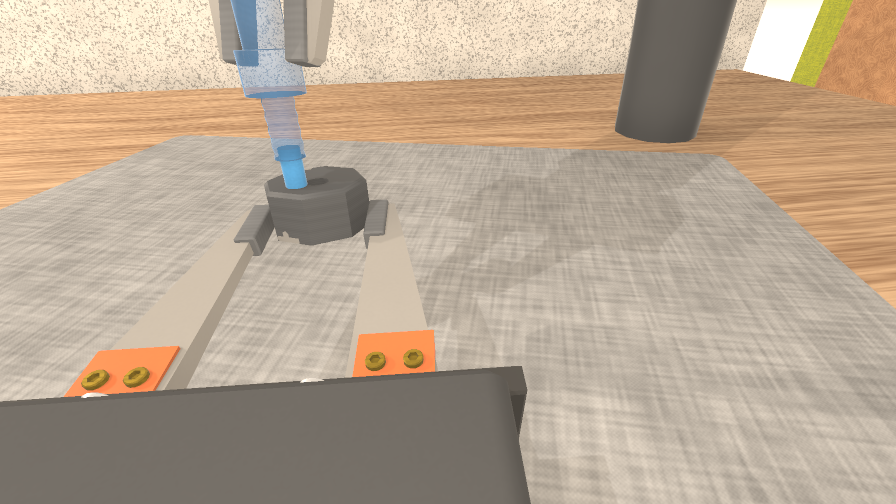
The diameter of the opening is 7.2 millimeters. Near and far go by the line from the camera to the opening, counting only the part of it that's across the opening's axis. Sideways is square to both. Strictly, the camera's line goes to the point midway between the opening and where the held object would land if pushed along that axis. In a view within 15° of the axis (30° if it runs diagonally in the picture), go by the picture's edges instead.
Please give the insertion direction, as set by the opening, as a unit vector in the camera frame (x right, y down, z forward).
[0.02, 0.88, 0.48]

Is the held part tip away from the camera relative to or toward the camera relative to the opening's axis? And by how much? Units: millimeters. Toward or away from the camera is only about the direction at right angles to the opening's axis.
toward, 2.2 mm

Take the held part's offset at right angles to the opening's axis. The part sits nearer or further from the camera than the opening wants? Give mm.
Nearer, 2.2 mm.

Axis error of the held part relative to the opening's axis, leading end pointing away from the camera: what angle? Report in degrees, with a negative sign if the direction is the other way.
0

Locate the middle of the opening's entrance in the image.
[317, 181]

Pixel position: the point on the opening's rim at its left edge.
[305, 183]

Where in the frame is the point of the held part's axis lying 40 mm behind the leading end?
[264, 38]

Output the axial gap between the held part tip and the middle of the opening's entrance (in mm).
0.2 mm

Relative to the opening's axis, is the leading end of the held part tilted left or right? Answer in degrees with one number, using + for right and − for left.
0

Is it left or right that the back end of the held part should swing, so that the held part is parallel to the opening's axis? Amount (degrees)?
0°

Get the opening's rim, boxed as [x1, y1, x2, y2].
[305, 178, 329, 185]

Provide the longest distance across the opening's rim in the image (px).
24 px

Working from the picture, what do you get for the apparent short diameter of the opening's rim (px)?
7 px

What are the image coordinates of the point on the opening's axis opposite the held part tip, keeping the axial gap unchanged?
[317, 181]

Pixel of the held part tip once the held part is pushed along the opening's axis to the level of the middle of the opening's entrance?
[297, 186]
